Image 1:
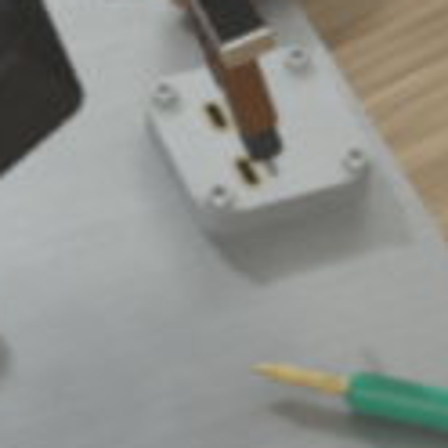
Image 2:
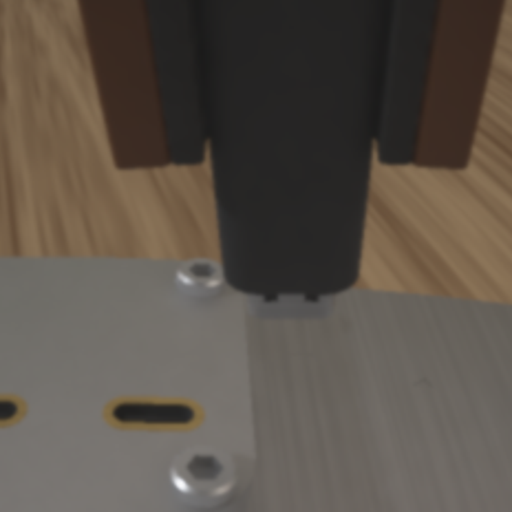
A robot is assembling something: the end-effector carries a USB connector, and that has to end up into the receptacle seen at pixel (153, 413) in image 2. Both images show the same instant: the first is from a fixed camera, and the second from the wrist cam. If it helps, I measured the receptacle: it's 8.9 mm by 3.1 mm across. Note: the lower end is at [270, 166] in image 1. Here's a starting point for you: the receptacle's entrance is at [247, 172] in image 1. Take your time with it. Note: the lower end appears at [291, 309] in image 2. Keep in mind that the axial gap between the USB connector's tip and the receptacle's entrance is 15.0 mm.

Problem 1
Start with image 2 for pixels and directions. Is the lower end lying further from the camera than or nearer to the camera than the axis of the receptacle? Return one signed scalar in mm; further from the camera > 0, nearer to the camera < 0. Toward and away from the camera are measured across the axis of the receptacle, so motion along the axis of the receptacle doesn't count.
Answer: 0.8
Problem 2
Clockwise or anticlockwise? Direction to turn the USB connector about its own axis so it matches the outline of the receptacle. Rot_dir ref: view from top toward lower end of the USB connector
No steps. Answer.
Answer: anticlockwise
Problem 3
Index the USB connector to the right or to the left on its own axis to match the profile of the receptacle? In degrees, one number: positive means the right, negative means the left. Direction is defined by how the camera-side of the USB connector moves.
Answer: 4
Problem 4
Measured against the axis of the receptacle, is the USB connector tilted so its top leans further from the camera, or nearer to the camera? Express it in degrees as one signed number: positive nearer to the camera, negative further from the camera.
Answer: 16
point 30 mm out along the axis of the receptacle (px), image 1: [254, 83]
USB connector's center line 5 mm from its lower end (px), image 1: [264, 151]
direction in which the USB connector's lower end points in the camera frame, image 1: [0.24, 0.68, 0.69]
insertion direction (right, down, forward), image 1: [-0.07, 0.66, 0.75]
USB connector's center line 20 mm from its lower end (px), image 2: [291, 149]
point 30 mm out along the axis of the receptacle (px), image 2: [165, 156]
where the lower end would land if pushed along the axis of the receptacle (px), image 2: [270, 420]
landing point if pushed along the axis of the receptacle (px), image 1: [266, 210]
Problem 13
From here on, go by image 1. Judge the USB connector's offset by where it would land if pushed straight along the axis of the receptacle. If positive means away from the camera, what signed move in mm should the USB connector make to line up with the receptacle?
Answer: +11.6 mm
